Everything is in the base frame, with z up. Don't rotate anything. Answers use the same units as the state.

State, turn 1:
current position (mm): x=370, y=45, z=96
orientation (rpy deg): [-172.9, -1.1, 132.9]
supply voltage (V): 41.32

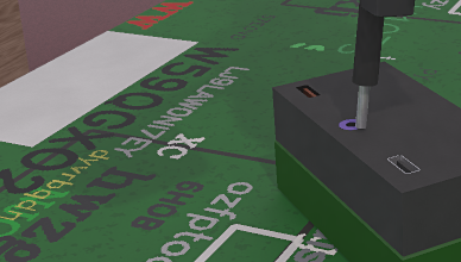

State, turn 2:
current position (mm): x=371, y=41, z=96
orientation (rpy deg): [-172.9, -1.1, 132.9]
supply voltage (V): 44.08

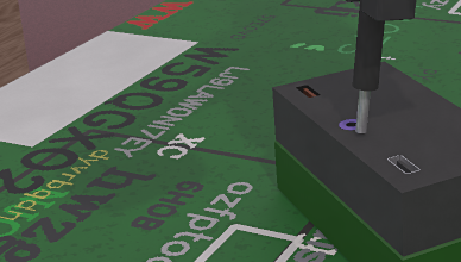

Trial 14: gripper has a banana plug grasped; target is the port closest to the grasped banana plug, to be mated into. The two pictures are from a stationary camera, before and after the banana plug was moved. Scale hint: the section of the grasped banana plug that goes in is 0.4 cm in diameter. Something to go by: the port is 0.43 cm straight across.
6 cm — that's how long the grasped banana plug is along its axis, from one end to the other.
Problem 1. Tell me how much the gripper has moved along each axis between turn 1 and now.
x=1, y=-4, z=0

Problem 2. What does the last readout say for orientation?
[-172.9, -1.1, 132.9]
